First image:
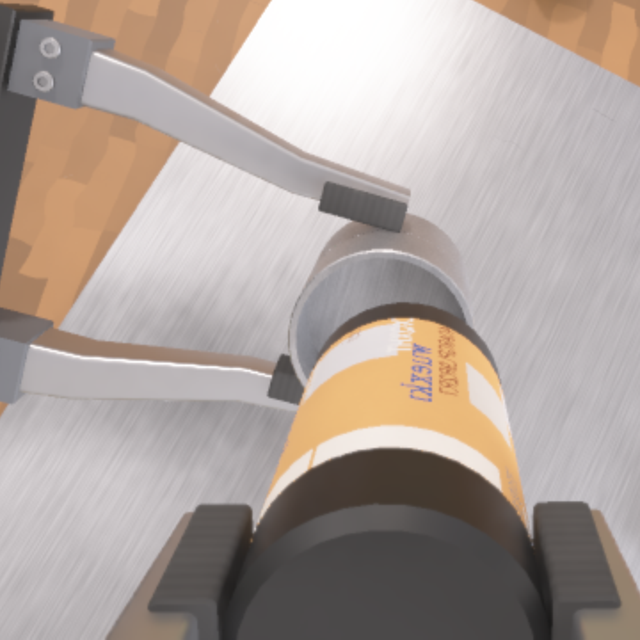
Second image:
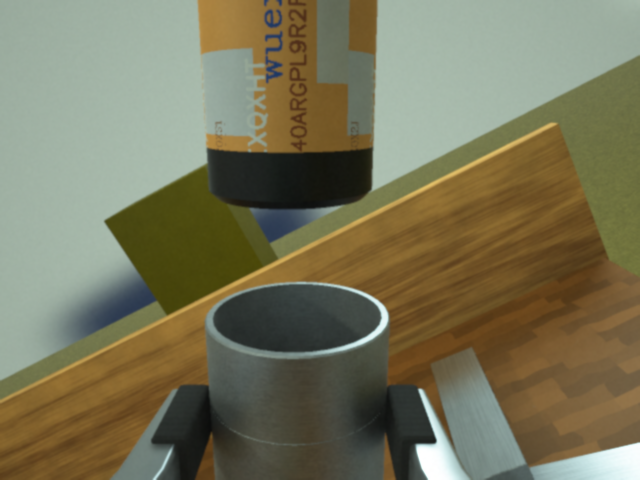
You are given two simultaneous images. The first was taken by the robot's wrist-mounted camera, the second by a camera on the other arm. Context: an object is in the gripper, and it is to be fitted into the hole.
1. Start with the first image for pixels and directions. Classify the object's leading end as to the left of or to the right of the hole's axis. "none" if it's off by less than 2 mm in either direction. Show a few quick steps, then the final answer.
Leading end at (405, 390), hole at (382, 341)
Gap along the axis ≈ 27.9 mm
Pushed straight in, it lands at (408, 342)
Its miss has a component of 26.4 px to the right
Scale that way ≈ 4.24 px/mm
Offset = 26.4 / 4.24 = 6.2 mm
So: Right

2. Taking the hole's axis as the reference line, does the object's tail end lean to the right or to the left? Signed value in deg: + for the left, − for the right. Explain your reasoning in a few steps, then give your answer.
Leading end at (405, 390)
50 mm back along its center line: (395, 525)
If it were straight, that would be at (396, 525)
The difference has a component of 0.4 px to the left
At about 6.73 px/mm, that's 0.4 / 6.73 = 0.1 mm
Its tail end leans asin(0.1 / 50) = 0° that way
So: 0
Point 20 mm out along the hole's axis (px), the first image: (377, 374)
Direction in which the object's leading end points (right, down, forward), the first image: [-0.01, -0.20, 0.98]
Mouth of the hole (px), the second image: (297, 312)
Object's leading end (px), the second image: (291, 195)
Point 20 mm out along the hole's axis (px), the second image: (296, 233)
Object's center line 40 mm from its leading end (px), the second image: (288, 15)
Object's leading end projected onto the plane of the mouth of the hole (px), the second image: (293, 303)

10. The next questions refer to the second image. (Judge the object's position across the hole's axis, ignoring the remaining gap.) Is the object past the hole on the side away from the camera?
Yes

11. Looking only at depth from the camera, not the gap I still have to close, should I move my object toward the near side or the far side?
Toward the near side.
